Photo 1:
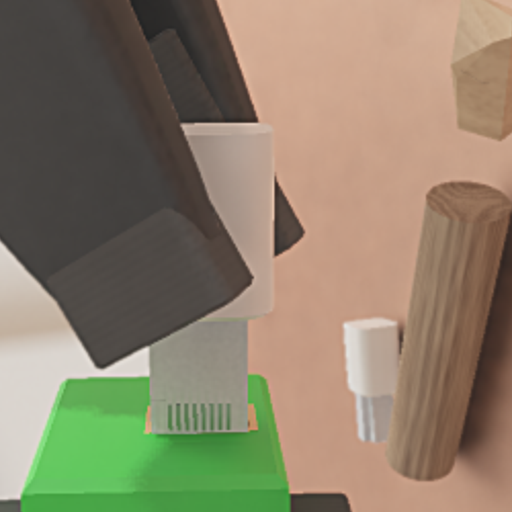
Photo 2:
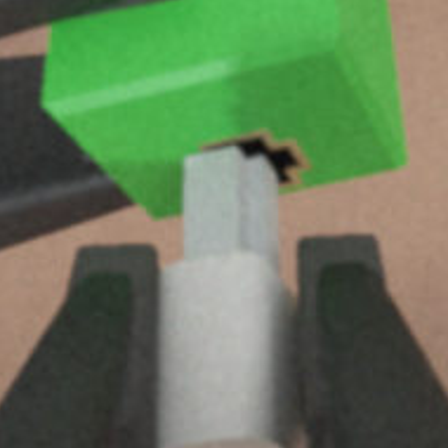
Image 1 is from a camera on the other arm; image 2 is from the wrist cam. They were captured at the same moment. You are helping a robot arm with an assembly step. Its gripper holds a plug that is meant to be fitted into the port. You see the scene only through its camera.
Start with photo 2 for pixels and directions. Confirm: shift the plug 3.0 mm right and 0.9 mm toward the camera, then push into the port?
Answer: Yes. It's already straight, so go ahead.
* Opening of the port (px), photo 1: x=201, y=418
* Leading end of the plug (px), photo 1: x=199, y=424
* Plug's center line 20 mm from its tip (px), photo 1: x=196, y=265
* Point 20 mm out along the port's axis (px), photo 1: x=198, y=264
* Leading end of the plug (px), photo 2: x=227, y=173
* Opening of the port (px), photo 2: x=252, y=165
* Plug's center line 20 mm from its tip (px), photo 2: x=230, y=326
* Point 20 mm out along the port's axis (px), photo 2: x=257, y=317
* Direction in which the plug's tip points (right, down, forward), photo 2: [-0.03, -0.81, 0.58]
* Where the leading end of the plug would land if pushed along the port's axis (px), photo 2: x=227, y=169
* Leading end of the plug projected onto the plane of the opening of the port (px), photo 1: x=199, y=427
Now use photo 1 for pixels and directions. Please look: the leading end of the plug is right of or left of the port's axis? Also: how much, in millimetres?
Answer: 0.2 mm left
